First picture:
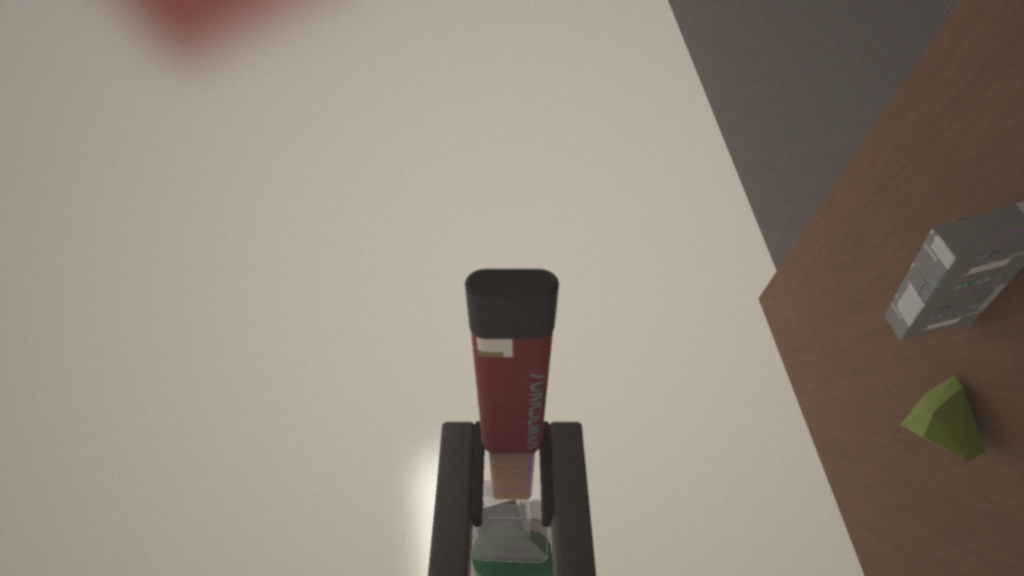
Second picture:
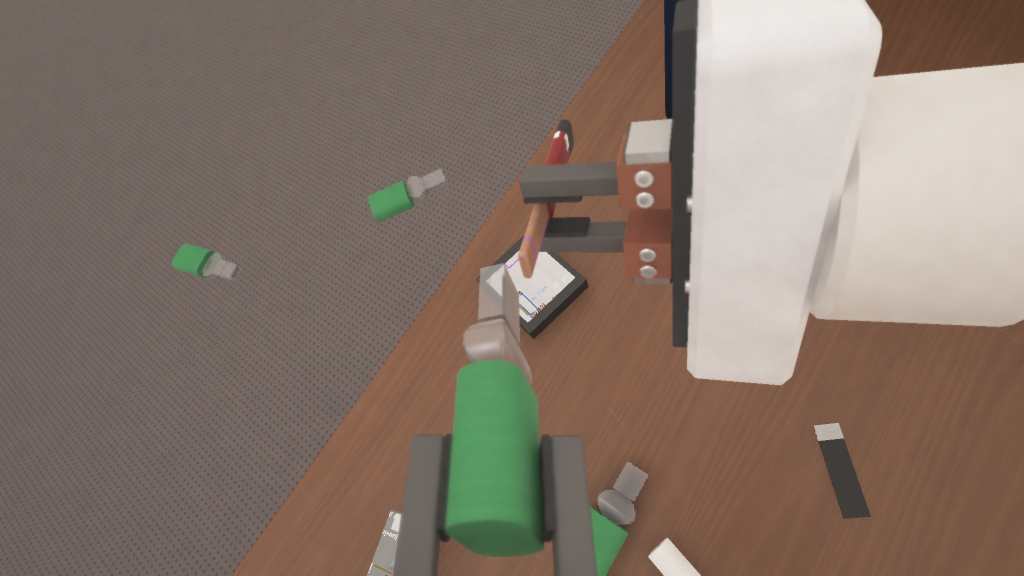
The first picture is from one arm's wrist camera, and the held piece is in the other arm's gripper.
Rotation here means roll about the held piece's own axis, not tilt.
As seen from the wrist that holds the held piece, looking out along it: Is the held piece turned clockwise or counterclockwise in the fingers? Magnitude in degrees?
19° counterclockwise
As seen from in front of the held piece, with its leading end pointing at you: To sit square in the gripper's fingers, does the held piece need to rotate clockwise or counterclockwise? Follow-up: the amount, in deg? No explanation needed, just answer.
19° counterclockwise
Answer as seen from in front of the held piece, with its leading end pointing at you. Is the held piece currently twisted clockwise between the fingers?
Yes
